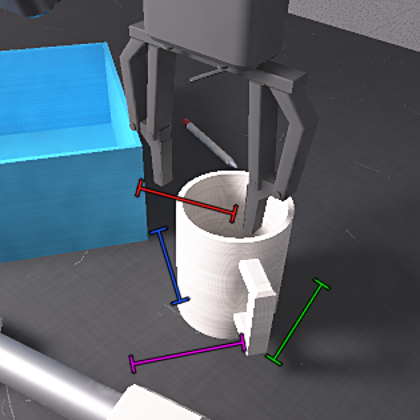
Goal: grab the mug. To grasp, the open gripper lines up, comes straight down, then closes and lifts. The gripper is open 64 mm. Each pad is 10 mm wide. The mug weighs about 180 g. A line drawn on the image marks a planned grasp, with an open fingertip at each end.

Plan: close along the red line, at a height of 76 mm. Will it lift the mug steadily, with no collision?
Yes.
